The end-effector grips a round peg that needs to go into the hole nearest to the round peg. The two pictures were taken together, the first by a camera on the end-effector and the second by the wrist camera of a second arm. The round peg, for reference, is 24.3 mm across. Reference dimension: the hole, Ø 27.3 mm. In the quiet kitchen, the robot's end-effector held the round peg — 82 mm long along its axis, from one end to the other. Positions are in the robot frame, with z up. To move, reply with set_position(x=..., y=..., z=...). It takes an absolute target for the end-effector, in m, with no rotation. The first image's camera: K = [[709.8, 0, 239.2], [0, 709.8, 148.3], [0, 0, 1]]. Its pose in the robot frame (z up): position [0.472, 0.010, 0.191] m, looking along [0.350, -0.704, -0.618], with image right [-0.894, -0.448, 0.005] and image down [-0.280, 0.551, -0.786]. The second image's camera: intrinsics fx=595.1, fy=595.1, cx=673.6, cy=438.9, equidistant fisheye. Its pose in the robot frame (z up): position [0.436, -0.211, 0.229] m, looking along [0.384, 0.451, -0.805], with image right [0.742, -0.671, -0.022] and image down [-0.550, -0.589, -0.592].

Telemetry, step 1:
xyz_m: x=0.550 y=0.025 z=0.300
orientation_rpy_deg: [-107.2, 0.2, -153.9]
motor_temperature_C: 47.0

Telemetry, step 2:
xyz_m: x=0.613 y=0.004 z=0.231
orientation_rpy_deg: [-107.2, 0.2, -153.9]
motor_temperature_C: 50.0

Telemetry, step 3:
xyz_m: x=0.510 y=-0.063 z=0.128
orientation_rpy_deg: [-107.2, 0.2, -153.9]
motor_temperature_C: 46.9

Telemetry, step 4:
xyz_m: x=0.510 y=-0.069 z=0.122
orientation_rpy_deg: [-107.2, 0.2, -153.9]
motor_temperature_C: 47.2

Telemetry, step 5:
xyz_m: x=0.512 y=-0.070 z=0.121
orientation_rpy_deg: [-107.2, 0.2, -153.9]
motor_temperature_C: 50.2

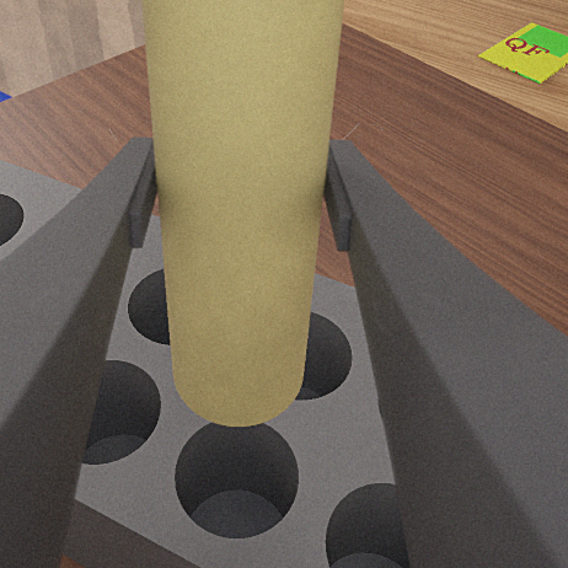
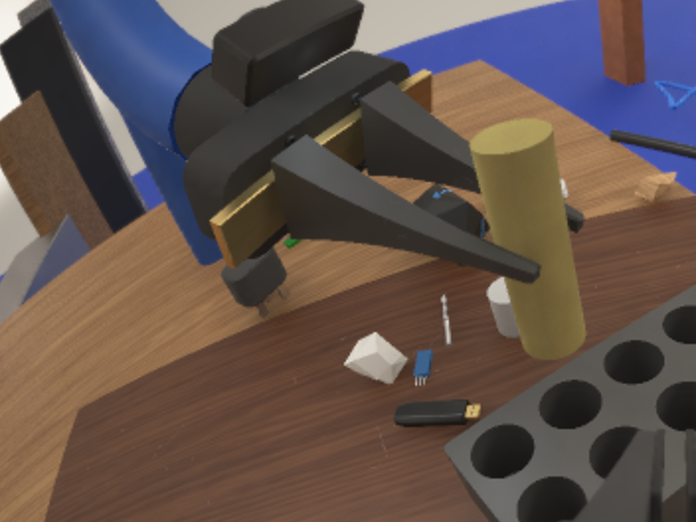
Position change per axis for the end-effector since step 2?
x=-0.101 y=-0.074 z=-0.110
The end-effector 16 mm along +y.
set_position(x=0.512, y=-0.054, z=0.121)
